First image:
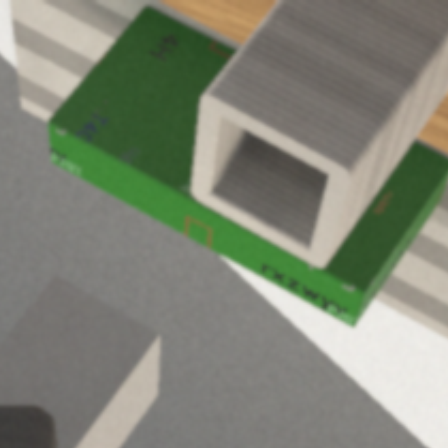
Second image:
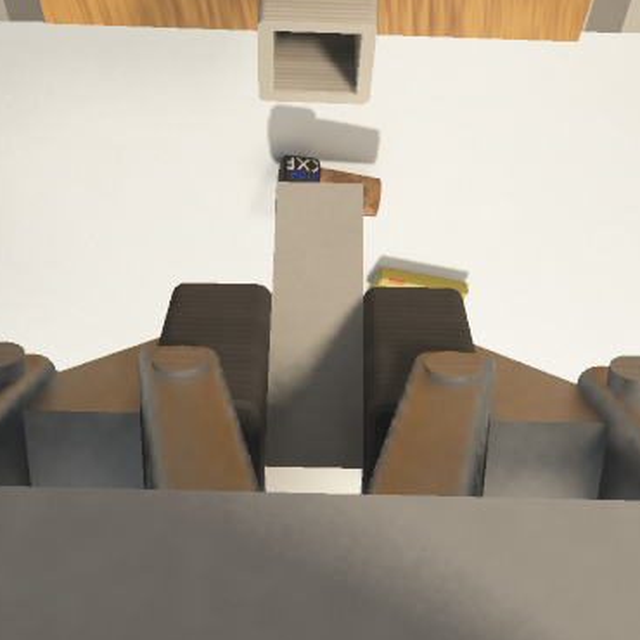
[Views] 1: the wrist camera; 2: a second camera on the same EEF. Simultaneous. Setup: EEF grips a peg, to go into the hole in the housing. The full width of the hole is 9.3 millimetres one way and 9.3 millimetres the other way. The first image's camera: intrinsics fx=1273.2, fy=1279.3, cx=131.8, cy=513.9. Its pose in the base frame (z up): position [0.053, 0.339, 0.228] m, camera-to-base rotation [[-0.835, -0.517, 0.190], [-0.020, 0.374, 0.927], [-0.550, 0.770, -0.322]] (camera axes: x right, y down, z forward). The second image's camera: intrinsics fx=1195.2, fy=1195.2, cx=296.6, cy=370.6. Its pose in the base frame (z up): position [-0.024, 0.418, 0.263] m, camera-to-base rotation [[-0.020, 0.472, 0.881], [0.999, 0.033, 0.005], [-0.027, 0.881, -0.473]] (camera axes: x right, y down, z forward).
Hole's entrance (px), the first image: (265, 185)
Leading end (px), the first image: (108, 336)
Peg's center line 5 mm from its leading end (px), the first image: (69, 387)
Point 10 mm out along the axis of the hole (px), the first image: (195, 278)
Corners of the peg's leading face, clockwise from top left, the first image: (55, 274), (160, 334), (157, 394), (61, 338)
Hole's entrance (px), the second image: (315, 64)
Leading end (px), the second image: (319, 208)
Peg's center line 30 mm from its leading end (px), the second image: (313, 470)
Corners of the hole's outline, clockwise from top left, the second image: (273, 32), (360, 35), (355, 94), (273, 91)
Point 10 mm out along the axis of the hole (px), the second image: (313, 135)
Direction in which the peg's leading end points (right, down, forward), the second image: [0.03, -0.88, 0.48]
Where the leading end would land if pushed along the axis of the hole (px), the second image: (322, 82)
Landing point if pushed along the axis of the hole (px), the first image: (232, 174)
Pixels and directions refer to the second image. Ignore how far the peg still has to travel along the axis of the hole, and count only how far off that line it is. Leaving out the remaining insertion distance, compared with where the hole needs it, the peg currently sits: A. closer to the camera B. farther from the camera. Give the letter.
B
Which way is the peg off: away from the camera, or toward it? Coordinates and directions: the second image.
away
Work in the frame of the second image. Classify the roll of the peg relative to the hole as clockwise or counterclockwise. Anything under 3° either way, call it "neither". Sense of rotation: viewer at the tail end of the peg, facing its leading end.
neither
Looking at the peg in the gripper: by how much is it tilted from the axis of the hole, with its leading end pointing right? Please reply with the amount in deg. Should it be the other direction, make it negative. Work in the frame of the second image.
0
